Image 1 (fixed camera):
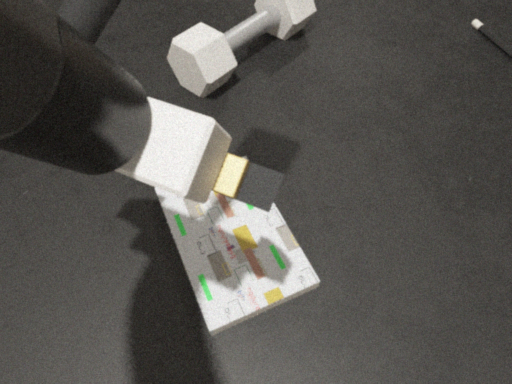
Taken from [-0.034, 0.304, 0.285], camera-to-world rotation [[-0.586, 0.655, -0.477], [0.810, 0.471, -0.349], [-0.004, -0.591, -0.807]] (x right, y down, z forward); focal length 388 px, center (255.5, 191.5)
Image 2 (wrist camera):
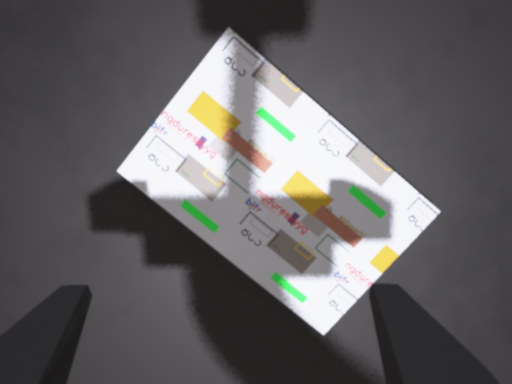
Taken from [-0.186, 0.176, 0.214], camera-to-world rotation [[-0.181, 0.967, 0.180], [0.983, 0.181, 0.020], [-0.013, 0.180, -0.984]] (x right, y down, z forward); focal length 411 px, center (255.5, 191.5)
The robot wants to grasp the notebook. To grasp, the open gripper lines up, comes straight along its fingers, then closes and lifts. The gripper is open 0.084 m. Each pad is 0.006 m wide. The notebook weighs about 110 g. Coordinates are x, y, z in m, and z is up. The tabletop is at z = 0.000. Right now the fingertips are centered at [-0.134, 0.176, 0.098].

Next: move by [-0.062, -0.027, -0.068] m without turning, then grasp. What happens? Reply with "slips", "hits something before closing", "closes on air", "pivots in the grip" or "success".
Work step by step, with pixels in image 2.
Open fingertips: [108, 82] and [301, 80]
Their height above the table: 0.030 m
Way in: clear.
Between the pads: nothing. They close 0.020 m short of it.
Answer: closes on air

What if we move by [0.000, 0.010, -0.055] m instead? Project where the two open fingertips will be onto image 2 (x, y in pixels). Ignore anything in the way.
[165, 241] and [360, 240]

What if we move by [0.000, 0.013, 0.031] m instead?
[90, 355] and [461, 354]

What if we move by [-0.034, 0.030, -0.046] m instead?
[221, 176] and [434, 174]
